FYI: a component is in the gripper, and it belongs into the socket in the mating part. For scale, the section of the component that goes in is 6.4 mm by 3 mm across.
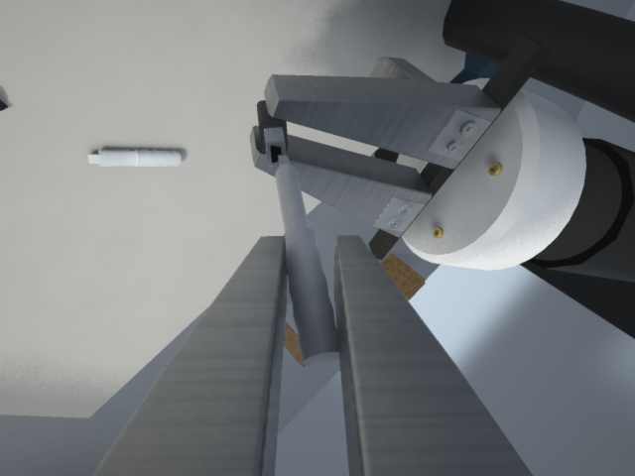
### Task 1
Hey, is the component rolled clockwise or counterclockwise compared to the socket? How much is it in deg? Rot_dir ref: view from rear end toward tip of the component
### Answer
1° counterclockwise
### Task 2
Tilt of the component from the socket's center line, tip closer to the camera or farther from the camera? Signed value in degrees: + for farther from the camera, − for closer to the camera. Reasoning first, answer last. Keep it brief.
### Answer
If it were straight, the component would be seen about 36° from end-on
It's seen about 47° from end-on
Its rear end leans 47 - 36 = 11° farther from the camera, so its tip points closer to the camera
Answer: -11
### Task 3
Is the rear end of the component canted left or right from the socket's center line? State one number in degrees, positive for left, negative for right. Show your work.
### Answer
Tip at (283, 161)
50 mm back along its center line: (313, 313)
If it were straight, that would be at (306, 297)
The difference has a component of 5.4 px right
At about 4.36 px/mm, that's 5.4 / 4.36 = 1.2 mm
Its rear end leans asin(1.2 / 50) = 1° that way, so its tip points left
Answer: -1
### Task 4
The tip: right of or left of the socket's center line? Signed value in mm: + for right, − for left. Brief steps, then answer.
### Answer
Tip at (283, 161), socket at (276, 154)
Gap along the axis ≈ 0.7 mm
Pushed straight in, it lands at (283, 160)
Its miss has a component of 5.8 px right
Scale that way ≈ 3.24 px/mm
Offset = 5.8 / 3.24 = 1.8 mm
Answer: 1.8
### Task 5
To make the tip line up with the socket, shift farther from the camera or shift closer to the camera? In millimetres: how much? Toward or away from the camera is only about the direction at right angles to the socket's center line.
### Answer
2.6 mm closer
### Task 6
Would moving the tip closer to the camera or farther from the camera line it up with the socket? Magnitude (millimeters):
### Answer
2.6 mm closer
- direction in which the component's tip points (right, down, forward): [-0.19, -0.84, 0.51]
